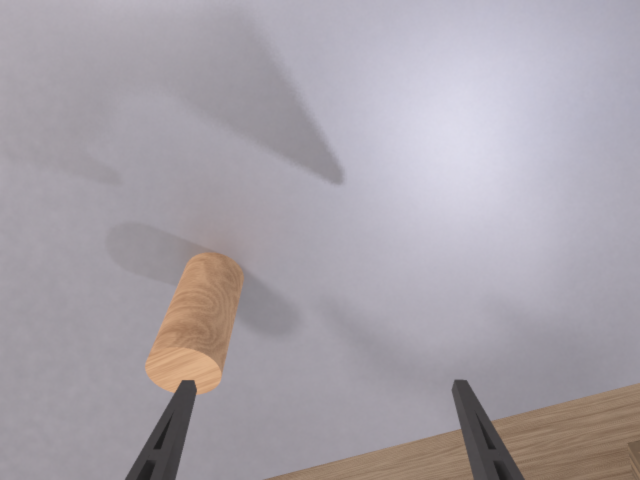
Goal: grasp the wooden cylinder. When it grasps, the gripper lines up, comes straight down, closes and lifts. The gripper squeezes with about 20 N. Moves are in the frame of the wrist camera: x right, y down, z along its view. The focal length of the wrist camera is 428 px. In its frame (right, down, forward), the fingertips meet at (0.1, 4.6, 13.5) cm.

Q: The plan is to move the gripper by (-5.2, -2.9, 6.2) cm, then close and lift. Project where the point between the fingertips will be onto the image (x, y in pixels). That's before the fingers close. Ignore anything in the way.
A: (209, 276)

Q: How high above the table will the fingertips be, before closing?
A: 1.8 cm

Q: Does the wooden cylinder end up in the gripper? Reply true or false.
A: false

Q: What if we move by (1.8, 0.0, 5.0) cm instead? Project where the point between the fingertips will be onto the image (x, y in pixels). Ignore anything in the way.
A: (365, 345)

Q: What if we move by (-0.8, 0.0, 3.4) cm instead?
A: (303, 355)
